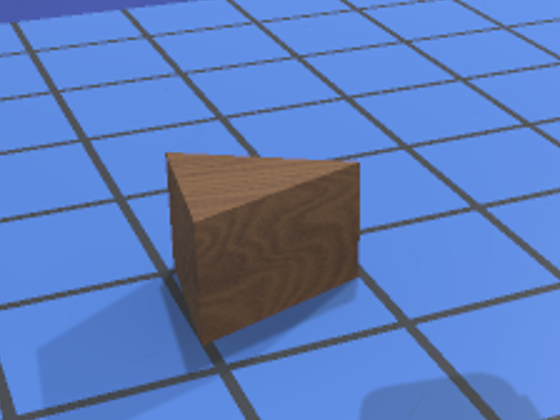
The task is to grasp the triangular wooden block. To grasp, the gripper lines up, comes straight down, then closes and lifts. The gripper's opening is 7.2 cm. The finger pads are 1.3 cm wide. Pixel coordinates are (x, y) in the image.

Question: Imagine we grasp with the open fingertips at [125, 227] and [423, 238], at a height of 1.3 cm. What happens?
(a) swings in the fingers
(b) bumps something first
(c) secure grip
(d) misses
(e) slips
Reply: c
